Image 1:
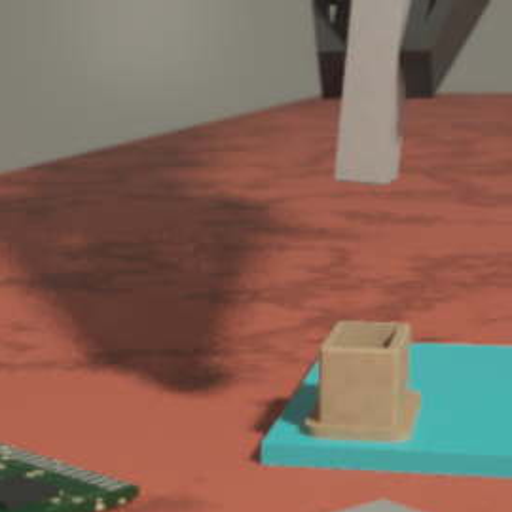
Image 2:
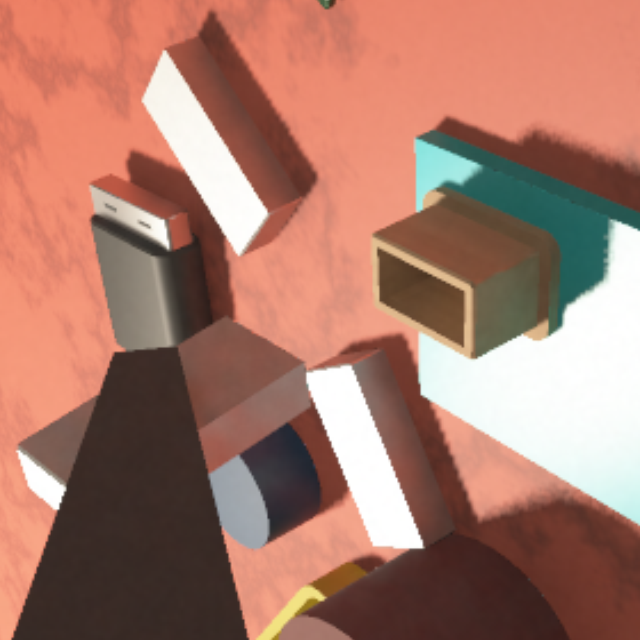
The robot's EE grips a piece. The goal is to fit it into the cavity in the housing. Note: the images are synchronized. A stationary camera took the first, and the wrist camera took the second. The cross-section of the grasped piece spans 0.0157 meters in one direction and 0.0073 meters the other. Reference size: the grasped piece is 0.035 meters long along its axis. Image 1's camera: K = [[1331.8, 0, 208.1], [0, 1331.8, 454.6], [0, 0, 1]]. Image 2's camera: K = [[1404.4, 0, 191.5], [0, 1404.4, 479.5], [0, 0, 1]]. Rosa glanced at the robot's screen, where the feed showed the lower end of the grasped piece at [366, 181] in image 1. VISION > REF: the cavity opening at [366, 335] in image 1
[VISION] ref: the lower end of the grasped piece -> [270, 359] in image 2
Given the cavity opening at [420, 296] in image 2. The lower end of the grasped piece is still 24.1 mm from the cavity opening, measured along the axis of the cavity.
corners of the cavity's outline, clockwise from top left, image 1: [345, 323], [399, 324], [388, 348], [330, 346]
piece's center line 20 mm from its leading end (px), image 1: [381, 42]
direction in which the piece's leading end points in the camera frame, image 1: [-0.07, 0.96, 0.27]
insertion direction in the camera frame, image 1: [0.02, 0.95, 0.30]
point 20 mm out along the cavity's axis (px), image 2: [305, 353]
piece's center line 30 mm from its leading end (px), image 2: [86, 476]
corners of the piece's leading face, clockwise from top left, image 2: [230, 318], [304, 361], [310, 401], [237, 356]
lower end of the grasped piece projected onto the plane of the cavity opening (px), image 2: [408, 290]
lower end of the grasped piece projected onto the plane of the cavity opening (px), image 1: [364, 338]
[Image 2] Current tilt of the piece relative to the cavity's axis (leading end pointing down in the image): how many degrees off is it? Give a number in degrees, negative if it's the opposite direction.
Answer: -5.5
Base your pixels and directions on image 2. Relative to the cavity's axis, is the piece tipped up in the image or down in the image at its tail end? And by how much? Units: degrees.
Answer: down, 5.5°
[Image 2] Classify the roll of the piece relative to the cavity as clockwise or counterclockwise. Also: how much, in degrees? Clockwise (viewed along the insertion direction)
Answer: clockwise, 1.4°
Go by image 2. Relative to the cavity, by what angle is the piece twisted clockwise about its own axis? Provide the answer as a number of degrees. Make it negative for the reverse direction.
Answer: 1.4
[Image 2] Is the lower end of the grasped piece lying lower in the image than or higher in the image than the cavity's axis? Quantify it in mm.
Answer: higher, 1.5 mm
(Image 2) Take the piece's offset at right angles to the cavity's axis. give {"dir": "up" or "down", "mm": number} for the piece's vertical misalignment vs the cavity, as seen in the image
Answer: {"dir": "up", "mm": 1.5}
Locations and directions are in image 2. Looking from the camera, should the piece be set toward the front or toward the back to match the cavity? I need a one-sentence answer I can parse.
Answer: It should be set toward the front.
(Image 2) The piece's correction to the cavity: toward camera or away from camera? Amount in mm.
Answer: Toward camera, 1.8 mm.
